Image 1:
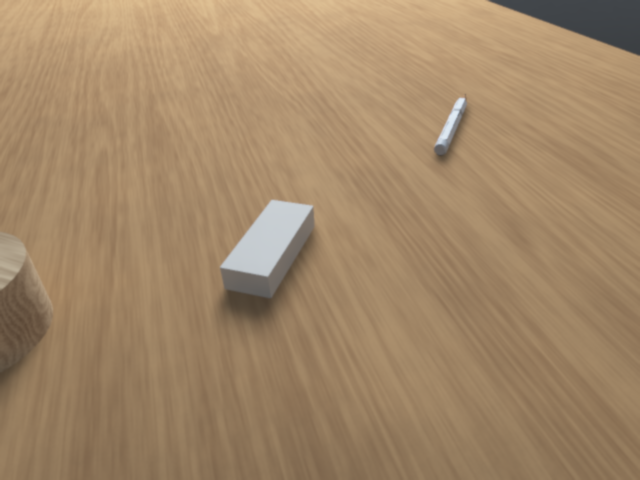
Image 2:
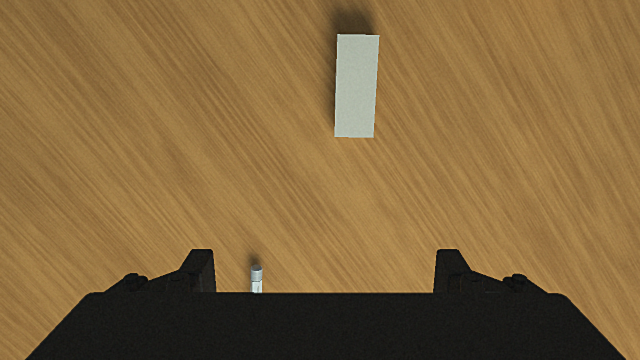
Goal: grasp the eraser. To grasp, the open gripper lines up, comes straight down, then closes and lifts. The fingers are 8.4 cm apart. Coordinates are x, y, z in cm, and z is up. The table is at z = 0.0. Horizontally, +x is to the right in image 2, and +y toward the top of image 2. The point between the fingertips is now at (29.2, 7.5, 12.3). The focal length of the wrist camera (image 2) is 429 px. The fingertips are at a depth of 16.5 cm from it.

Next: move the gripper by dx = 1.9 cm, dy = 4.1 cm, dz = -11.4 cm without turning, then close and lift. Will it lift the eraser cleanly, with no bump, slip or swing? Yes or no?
Yes
